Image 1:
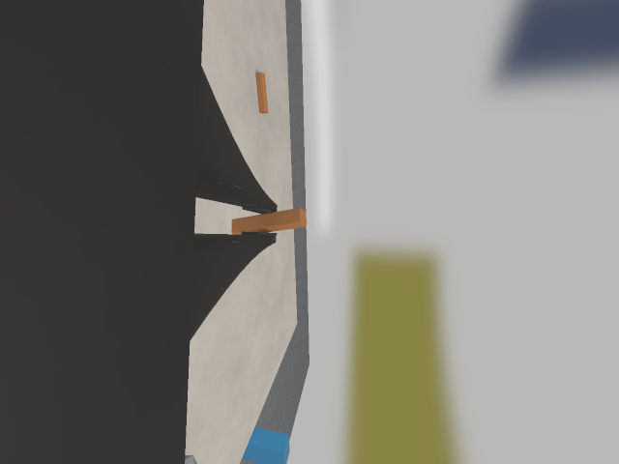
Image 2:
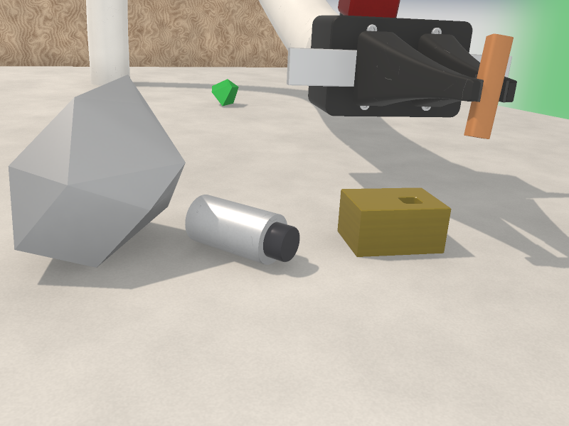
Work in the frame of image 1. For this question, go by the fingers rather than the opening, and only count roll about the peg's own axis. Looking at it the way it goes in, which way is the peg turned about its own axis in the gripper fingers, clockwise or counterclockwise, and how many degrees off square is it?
10° clockwise
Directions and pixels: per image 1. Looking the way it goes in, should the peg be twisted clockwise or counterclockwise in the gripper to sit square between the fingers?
It should be twisted counterclockwise in the gripper.
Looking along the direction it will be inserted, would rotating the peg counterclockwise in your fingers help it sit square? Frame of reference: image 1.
Yes
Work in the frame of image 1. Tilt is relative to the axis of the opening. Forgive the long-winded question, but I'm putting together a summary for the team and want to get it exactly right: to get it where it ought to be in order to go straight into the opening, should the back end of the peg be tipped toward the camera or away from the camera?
Away
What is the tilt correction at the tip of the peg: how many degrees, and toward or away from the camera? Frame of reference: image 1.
9° toward the camera
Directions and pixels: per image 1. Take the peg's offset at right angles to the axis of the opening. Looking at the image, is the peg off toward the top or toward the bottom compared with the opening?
It's off toward the top of the image.
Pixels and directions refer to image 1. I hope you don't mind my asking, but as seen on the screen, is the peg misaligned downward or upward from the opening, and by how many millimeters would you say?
Upward, 18.3 mm
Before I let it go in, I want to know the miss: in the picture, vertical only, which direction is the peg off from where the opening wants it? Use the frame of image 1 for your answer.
Up
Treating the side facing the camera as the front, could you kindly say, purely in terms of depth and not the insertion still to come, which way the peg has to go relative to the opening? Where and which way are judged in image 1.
Toward the front
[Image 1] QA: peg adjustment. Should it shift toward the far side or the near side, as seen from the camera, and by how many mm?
Near side, 8.8 mm
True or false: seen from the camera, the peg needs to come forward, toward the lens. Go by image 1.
True
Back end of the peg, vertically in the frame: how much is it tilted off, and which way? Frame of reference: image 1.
8°, up
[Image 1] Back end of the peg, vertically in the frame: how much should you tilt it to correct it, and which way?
8°, down
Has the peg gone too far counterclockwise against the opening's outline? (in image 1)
No
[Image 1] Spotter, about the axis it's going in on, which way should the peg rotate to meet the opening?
Counterclockwise
